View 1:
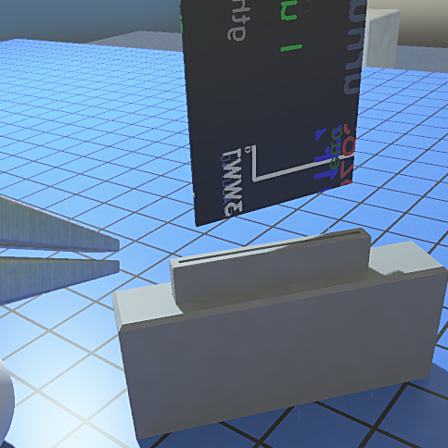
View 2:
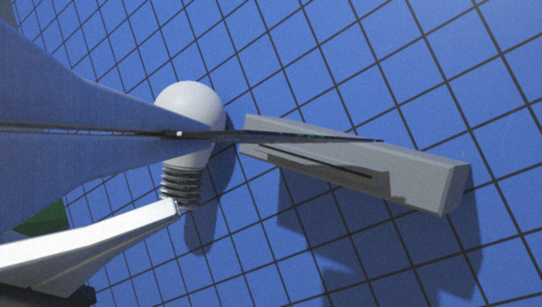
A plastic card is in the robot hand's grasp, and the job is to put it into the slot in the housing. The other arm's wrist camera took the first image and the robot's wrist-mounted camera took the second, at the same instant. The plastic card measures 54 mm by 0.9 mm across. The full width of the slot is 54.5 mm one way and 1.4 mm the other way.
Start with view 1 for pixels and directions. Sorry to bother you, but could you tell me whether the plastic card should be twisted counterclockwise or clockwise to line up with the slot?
Clockwise
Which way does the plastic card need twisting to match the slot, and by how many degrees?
Clockwise, 14°
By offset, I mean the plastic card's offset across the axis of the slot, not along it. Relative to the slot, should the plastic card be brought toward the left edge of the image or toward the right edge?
It should be brought toward the left edge.
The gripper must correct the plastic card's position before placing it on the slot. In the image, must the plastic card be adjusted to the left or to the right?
To the left
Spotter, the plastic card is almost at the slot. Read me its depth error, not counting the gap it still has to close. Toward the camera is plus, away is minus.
-10 mm
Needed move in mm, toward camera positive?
10 mm
